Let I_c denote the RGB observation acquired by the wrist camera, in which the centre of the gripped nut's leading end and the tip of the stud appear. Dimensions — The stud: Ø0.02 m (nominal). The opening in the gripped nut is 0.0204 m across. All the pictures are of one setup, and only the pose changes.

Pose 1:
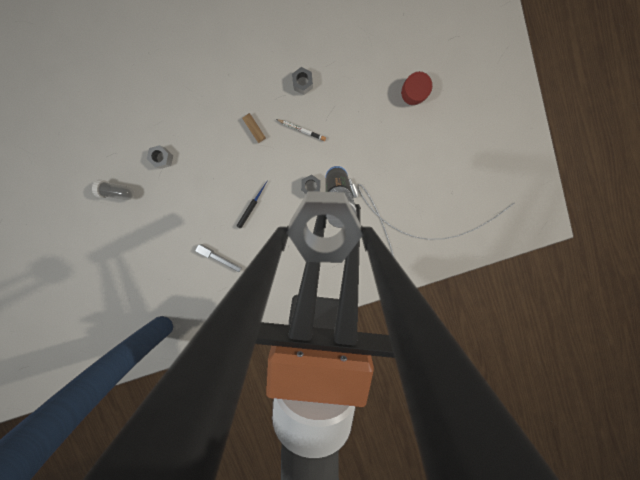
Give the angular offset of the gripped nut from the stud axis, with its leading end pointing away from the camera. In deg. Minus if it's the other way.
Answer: 1
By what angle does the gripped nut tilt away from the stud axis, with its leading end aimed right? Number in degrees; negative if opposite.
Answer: 0
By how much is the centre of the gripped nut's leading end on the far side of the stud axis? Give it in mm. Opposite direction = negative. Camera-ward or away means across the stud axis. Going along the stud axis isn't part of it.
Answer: -7.9
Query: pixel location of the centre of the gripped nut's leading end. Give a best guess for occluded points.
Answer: [324, 220]
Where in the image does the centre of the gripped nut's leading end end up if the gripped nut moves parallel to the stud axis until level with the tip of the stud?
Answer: [325, 204]

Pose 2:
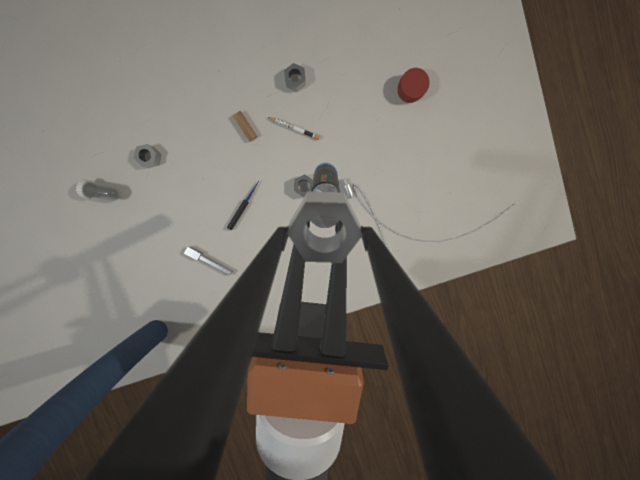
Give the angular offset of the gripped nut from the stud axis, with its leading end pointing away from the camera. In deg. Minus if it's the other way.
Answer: 0
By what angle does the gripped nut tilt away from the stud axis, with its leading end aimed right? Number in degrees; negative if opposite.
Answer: 0
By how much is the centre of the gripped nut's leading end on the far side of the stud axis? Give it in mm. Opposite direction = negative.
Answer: 0.0
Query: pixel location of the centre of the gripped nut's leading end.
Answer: [324, 220]
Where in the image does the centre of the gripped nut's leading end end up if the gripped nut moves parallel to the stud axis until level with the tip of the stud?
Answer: [325, 213]

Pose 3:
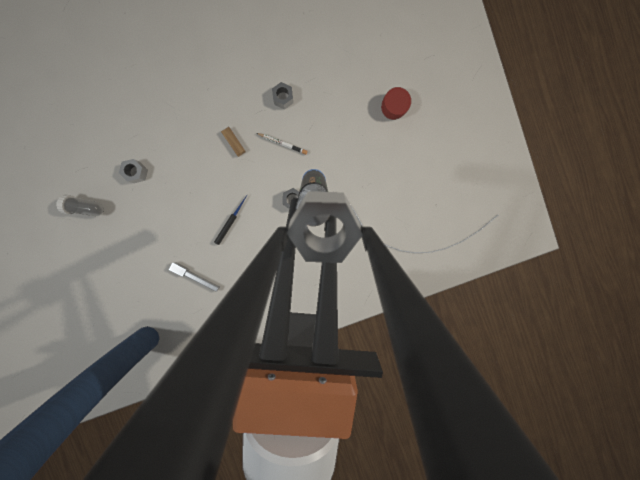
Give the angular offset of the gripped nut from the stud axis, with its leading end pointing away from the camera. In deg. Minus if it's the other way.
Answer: -4
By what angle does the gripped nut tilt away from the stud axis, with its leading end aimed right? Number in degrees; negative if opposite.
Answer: 3
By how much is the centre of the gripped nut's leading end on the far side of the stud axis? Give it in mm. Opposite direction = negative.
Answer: 3.2
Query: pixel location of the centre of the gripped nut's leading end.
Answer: [324, 220]
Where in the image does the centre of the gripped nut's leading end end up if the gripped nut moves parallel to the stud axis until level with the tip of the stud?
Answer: [324, 215]
